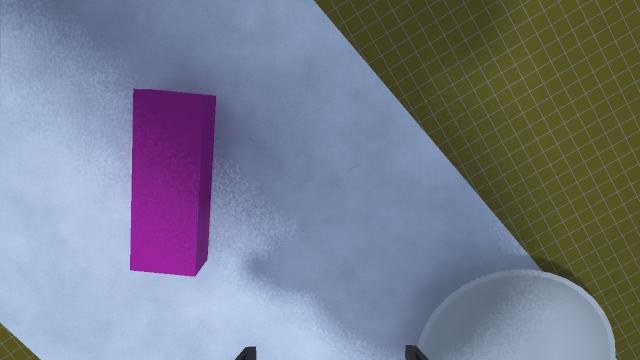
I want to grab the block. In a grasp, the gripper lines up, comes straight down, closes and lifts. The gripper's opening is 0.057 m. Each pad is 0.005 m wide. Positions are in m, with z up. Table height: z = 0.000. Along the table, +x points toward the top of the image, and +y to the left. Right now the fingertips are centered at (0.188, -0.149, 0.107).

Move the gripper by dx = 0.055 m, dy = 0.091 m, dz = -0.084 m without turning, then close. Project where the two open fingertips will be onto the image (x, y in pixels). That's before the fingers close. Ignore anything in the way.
(111, 173) and (214, 171)

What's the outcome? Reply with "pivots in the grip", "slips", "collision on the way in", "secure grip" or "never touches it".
secure grip

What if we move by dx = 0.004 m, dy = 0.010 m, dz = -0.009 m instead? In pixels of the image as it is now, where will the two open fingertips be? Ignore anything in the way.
(235, 330) and (377, 329)

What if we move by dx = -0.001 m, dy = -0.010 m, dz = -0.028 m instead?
(287, 317) and (415, 316)
